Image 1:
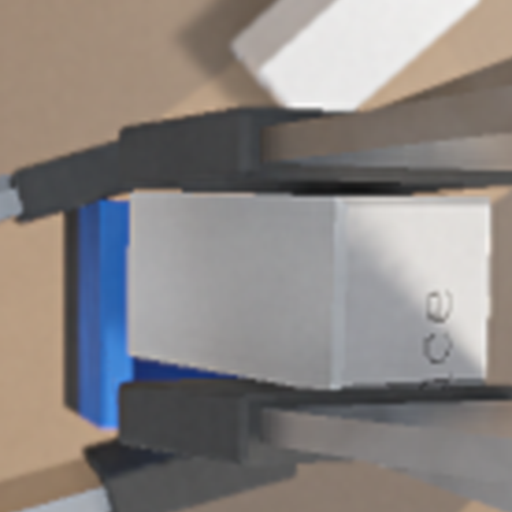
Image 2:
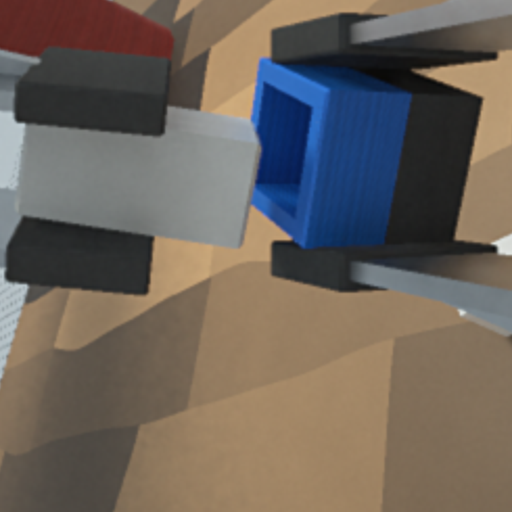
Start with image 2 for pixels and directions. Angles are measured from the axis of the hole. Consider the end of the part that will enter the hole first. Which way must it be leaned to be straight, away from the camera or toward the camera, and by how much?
Away from the camera, 19°

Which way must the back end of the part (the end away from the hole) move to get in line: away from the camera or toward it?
Toward it

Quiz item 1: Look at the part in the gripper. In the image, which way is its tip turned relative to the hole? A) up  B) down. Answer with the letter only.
B

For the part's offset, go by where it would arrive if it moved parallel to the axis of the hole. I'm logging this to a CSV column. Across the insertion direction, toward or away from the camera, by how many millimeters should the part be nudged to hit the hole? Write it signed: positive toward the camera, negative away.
-2

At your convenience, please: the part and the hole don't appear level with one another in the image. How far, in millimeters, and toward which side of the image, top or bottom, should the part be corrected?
Toward the top, 5 mm

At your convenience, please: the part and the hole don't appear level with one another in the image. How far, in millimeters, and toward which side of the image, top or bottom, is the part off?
Toward the bottom, 5 mm

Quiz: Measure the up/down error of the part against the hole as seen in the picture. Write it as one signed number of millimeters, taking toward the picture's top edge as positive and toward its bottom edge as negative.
-5 mm
